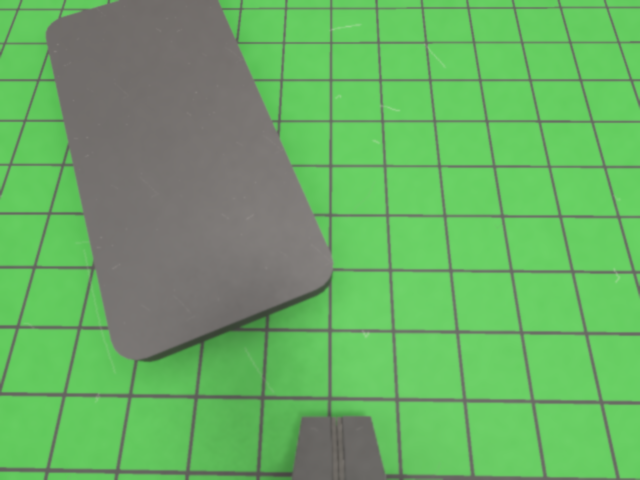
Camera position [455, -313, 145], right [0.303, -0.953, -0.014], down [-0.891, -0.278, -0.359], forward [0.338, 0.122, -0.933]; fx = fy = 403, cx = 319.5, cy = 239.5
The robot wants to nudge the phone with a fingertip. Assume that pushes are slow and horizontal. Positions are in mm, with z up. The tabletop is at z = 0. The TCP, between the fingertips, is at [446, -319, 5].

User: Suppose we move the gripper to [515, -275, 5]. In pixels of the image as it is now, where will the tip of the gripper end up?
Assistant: [278, 202]

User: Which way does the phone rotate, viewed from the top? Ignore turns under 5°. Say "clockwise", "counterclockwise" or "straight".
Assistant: counterclockwise

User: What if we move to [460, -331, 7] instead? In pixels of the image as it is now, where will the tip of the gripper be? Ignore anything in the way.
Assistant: [384, 398]

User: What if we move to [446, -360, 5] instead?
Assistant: [466, 476]
